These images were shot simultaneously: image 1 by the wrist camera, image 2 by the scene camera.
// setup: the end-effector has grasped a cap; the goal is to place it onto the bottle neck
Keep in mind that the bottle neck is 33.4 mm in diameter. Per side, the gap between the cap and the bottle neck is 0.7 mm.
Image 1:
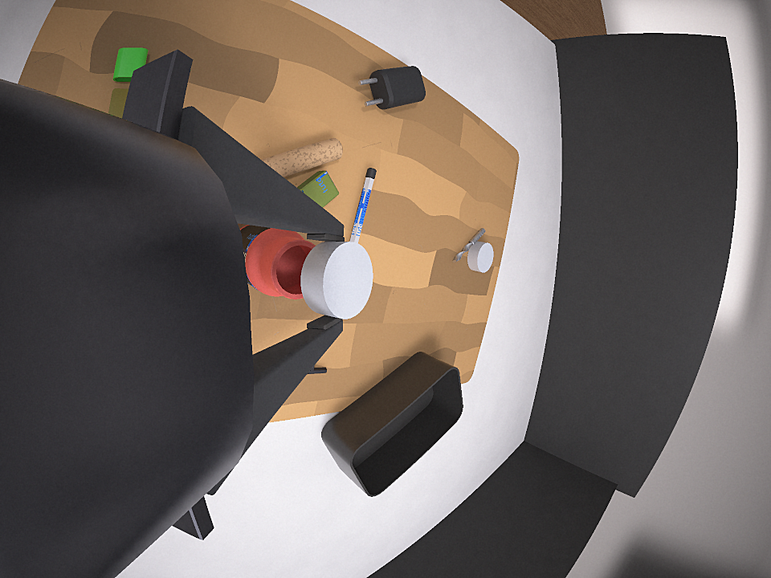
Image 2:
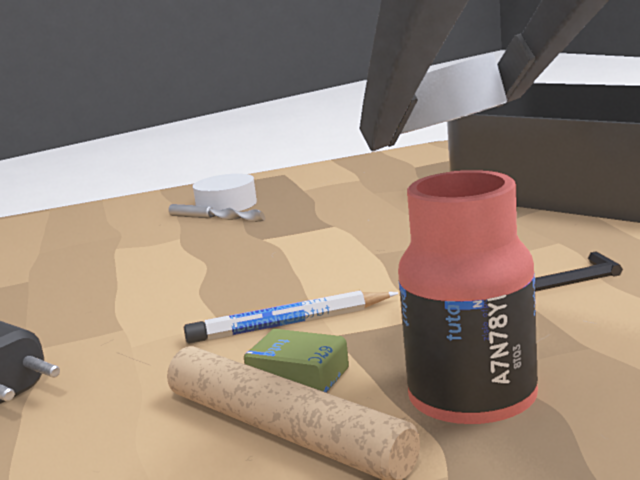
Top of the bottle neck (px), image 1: (299, 270)
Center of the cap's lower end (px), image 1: (327, 277)
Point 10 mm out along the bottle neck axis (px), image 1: (307, 273)
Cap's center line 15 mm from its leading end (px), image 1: (349, 280)
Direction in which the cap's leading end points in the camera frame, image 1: [-0.83, -0.11, 0.55]
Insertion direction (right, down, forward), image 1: [-0.65, -0.22, 0.72]
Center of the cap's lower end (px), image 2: (447, 119)
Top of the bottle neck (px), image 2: (460, 184)
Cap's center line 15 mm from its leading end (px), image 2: (434, 72)
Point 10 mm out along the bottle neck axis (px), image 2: (458, 153)
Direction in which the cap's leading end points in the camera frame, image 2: [0.29, 0.95, 0.12]
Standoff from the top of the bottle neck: 19.5 mm
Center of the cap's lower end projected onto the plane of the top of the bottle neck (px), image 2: (451, 179)
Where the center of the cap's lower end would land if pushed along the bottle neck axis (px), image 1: (309, 271)

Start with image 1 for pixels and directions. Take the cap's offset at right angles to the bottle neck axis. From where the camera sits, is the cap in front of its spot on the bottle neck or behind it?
behind

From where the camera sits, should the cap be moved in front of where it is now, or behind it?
in front

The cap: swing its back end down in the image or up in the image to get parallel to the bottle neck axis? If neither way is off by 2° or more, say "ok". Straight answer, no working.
Down

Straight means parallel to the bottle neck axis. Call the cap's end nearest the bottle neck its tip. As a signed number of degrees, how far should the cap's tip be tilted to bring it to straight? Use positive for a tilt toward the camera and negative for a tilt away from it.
-12°

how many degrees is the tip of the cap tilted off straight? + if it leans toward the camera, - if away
+12°
